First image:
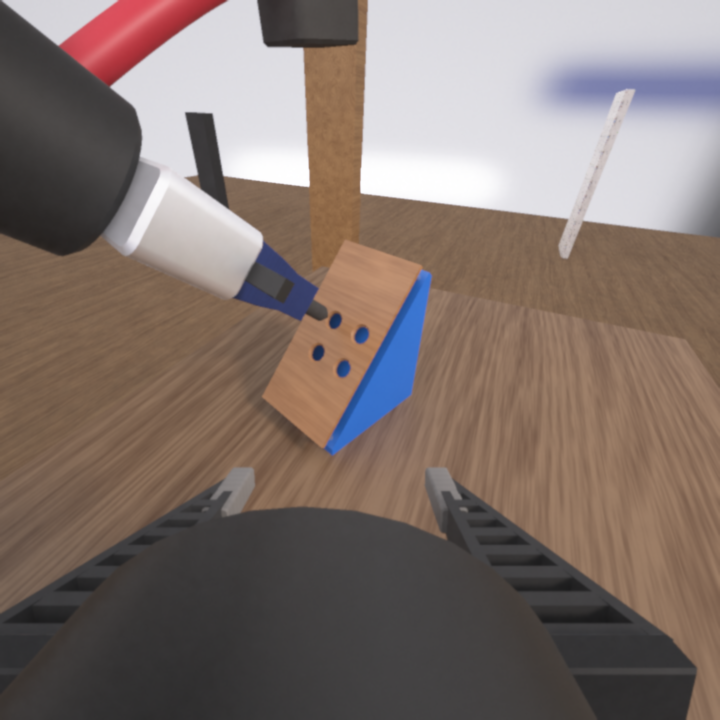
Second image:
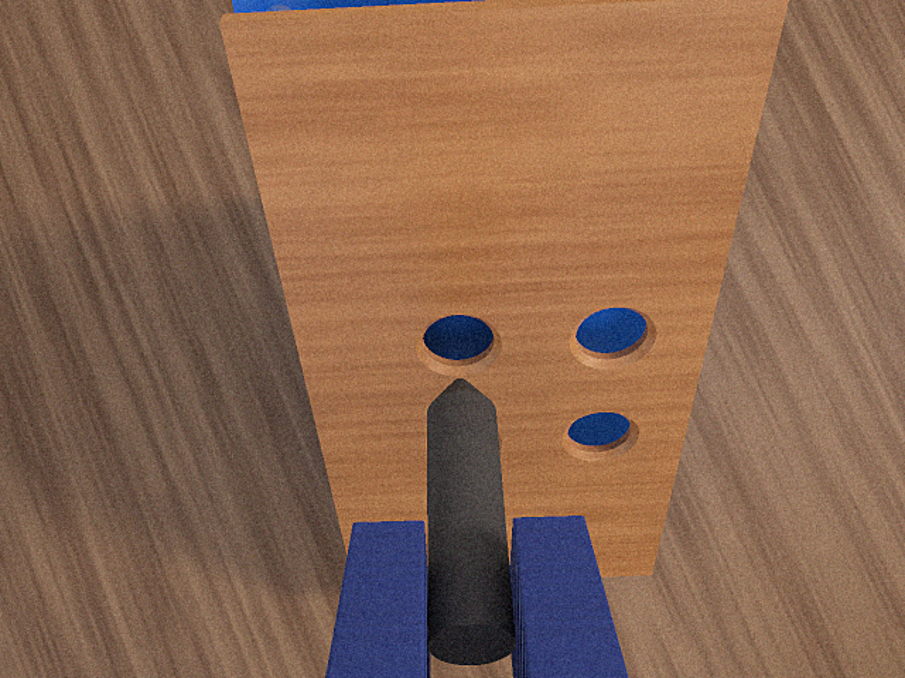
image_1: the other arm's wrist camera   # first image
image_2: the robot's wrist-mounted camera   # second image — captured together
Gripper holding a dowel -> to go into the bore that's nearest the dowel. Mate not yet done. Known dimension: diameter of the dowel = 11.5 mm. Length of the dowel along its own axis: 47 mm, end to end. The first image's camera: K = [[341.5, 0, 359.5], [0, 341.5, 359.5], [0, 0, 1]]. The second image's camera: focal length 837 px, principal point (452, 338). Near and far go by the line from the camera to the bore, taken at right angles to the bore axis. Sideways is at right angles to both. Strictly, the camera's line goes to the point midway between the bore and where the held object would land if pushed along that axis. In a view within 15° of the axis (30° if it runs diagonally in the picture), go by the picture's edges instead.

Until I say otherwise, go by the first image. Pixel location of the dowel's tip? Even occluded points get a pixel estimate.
(326, 316)
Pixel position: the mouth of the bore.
(333, 320)
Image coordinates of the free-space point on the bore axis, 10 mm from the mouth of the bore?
(325, 316)
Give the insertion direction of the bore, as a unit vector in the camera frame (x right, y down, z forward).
[0.50, 0.22, 0.84]
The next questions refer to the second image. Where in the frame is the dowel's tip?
(460, 383)
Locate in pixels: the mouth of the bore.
(458, 346)
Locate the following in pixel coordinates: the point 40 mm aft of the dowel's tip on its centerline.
(469, 597)
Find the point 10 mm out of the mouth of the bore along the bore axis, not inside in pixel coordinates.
(460, 387)
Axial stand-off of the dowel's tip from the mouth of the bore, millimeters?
9 mm
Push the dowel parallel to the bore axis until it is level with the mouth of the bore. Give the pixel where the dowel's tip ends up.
(458, 346)
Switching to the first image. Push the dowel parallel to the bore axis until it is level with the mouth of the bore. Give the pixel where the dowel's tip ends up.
(333, 320)
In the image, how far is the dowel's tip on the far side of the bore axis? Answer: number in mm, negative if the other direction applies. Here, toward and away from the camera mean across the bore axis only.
0
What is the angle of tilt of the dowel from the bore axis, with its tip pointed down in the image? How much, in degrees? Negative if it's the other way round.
0.2
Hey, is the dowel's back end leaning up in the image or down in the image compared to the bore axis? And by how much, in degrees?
Up, 0.2°
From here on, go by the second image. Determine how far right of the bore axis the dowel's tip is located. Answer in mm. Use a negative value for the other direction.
0
